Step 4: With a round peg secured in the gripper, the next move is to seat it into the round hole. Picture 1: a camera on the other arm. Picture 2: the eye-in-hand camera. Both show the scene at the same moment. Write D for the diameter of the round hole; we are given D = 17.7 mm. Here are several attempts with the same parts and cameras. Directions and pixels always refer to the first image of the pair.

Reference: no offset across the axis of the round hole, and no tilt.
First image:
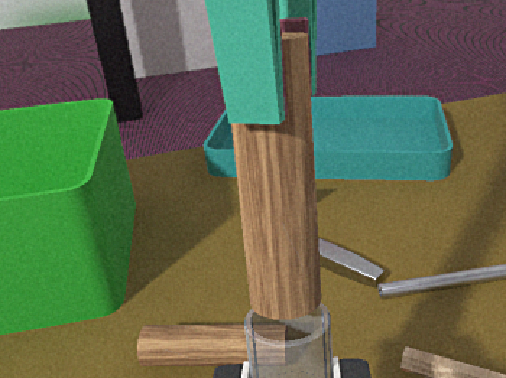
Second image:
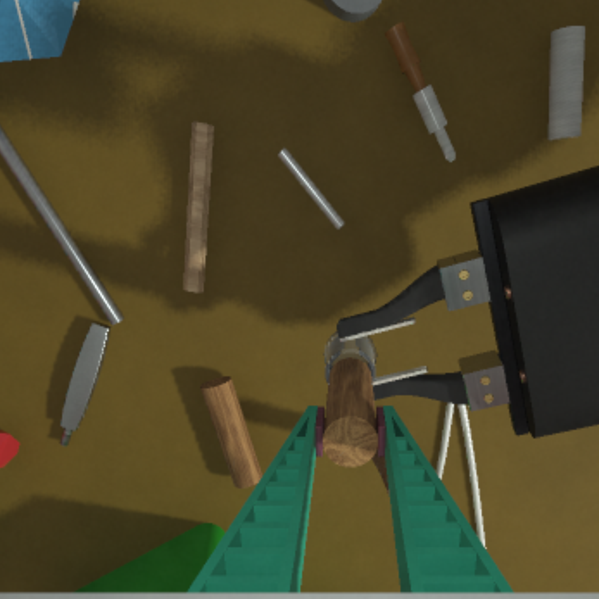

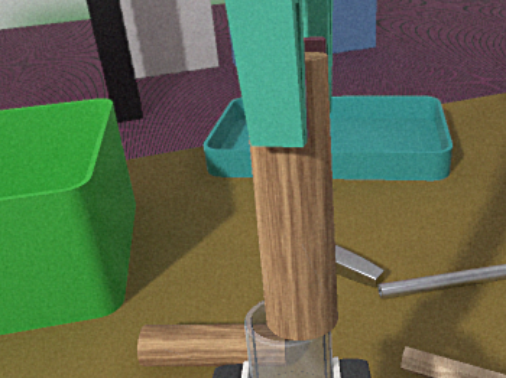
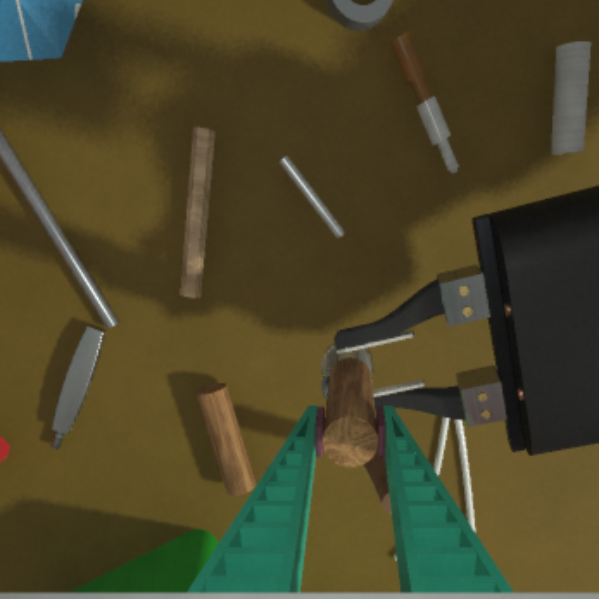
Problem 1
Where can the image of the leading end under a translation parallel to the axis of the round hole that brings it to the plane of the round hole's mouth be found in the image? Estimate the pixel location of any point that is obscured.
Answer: [302, 322]

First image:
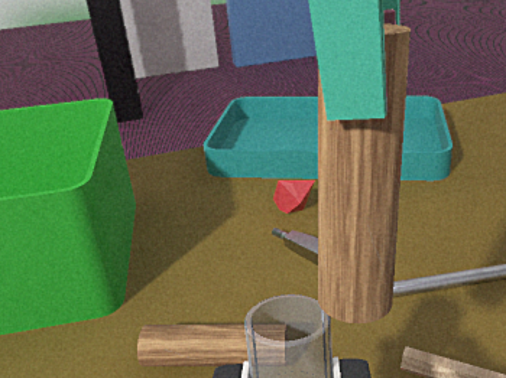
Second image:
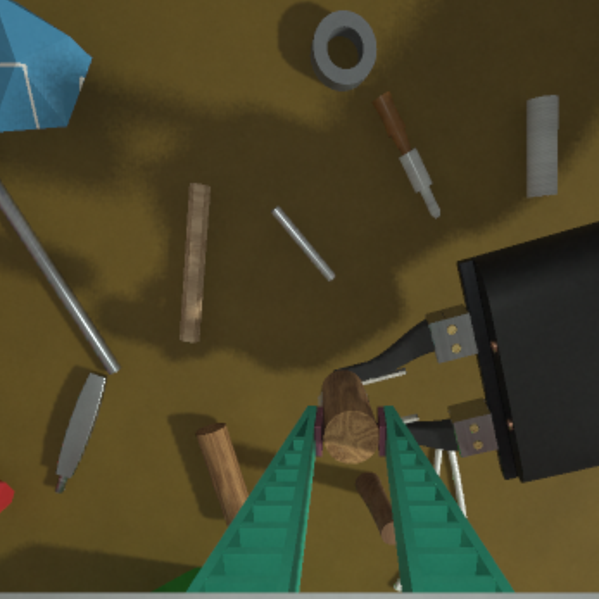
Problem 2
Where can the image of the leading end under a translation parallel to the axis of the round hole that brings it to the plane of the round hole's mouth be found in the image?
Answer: [355, 323]

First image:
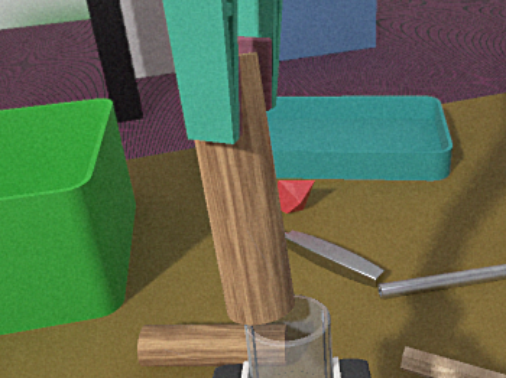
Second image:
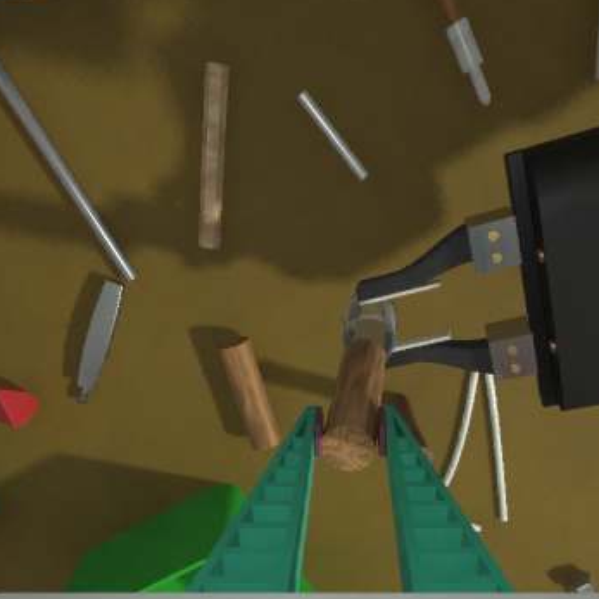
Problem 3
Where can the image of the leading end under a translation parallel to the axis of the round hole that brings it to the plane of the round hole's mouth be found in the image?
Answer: [261, 309]

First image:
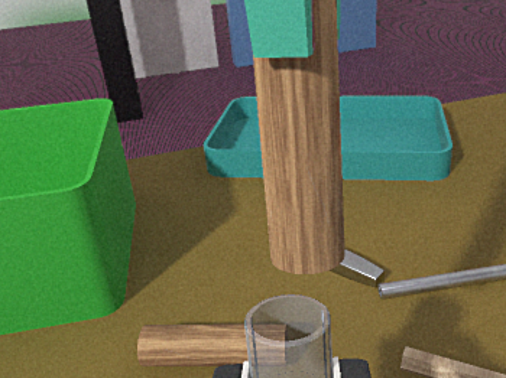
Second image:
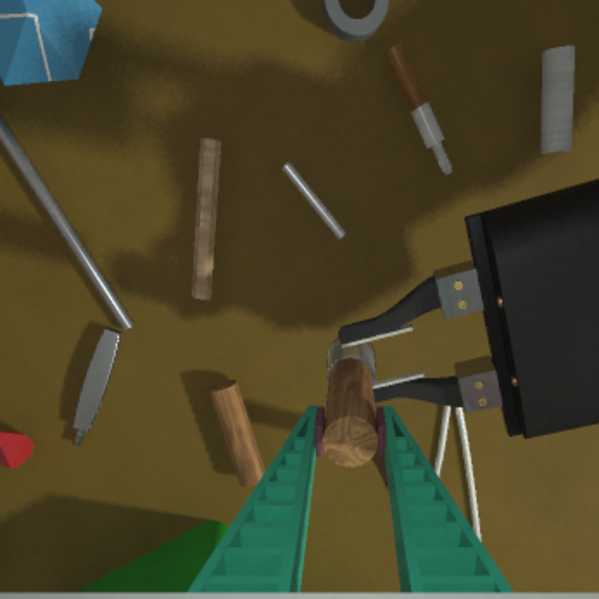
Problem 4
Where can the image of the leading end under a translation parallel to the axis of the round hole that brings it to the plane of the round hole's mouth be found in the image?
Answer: [311, 319]

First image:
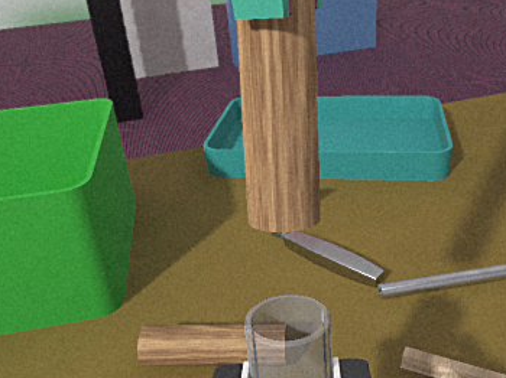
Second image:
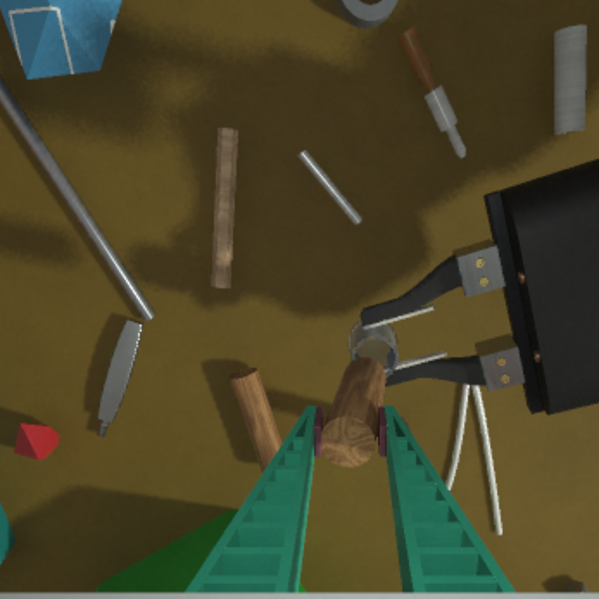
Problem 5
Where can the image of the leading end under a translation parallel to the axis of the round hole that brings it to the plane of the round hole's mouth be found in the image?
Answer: [290, 305]
